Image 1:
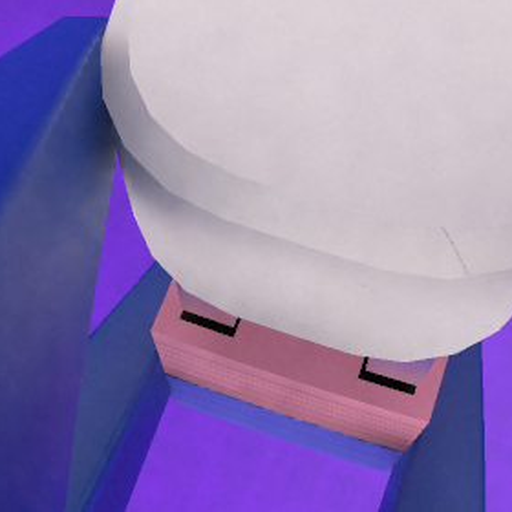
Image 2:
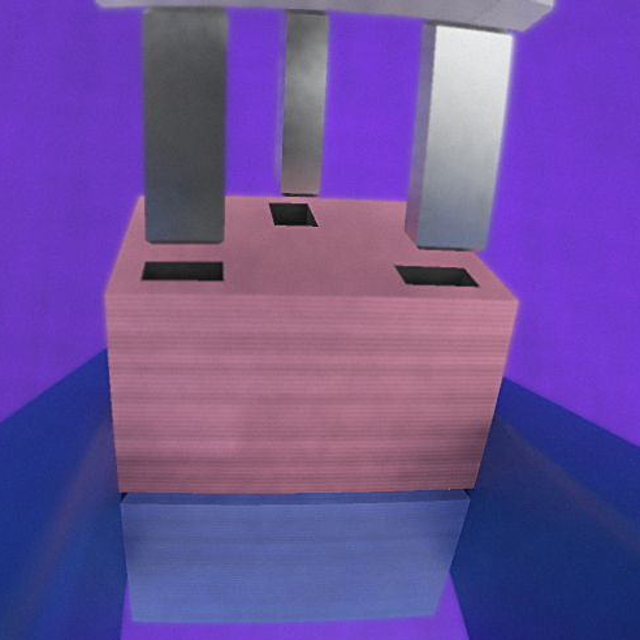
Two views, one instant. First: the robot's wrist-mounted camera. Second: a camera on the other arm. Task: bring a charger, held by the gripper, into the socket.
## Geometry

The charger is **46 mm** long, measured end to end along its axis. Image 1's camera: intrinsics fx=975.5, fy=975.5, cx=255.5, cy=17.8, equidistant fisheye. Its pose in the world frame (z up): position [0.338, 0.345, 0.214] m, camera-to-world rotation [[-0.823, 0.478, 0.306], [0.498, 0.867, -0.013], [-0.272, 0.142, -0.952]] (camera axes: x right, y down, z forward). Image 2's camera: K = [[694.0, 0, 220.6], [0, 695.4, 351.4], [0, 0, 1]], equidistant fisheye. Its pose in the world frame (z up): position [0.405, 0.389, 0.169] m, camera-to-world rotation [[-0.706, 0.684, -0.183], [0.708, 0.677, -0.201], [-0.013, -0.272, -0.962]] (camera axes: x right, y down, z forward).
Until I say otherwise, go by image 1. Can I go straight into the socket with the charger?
Yes. It's lined up and straight, so guide it straight in.
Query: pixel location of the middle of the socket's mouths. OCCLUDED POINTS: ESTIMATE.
(326, 270)
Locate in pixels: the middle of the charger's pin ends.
(330, 262)
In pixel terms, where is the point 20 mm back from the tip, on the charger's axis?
(343, 190)
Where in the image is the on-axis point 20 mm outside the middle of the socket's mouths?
(339, 201)
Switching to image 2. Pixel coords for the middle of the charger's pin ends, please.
(304, 208)
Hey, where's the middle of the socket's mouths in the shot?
(300, 236)
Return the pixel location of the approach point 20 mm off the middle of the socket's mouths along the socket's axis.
(310, 28)
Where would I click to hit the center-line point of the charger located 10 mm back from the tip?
(309, 104)
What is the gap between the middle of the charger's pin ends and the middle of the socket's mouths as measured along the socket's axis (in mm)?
2.9
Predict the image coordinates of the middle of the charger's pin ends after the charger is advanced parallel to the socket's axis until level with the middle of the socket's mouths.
(302, 236)
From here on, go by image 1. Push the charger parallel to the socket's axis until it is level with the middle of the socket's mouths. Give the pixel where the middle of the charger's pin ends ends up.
(328, 270)
